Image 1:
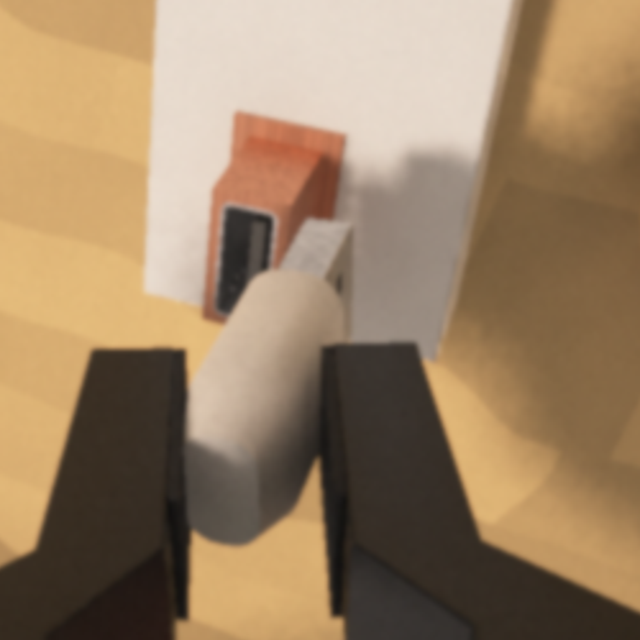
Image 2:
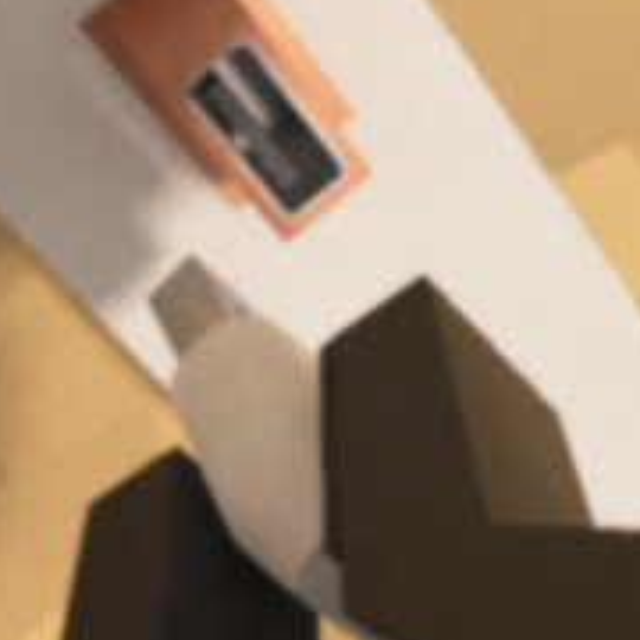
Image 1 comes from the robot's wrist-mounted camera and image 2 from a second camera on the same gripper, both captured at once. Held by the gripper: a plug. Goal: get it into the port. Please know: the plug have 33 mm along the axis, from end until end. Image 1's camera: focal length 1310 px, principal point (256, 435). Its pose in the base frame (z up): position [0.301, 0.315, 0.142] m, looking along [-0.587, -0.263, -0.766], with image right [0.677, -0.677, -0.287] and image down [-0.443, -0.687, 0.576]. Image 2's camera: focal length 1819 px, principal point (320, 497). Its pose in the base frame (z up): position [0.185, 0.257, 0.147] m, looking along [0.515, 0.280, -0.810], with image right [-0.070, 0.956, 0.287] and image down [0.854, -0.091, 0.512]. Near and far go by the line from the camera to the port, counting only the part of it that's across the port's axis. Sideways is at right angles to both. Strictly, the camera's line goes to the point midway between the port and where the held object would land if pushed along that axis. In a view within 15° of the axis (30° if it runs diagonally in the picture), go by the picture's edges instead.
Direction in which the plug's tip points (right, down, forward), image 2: [-0.29, -0.51, 0.81]
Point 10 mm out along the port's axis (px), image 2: (307, 185)
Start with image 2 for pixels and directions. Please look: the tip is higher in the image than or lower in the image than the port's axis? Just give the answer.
Lower
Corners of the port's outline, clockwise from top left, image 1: (224, 204), (275, 215), (263, 322), (215, 311)
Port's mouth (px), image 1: (244, 264)
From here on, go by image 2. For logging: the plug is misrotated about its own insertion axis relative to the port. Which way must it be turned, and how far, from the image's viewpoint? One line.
clockwise 7.7 degrees
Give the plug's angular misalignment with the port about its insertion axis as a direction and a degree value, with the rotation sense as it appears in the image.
anticlockwise 7.7 deg
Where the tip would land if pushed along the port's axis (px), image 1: (349, 239)
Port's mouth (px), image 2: (267, 131)
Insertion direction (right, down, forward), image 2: [-0.29, -0.51, 0.81]
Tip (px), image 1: (330, 277)
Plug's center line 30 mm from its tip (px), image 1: (234, 465)
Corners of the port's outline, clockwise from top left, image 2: (184, 89), (244, 40), (347, 172), (290, 218)
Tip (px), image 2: (227, 324)
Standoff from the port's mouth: 7.7 mm
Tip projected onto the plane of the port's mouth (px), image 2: (201, 278)
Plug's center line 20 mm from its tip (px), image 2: (309, 469)
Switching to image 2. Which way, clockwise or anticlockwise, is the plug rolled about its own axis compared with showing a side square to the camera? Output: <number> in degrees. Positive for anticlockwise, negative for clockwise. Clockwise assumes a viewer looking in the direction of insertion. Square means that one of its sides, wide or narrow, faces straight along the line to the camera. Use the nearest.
18.4
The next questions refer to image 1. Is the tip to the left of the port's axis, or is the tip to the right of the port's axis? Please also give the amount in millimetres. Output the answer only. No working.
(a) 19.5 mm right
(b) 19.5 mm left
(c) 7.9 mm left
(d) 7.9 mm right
d
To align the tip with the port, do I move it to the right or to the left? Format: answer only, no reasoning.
Left
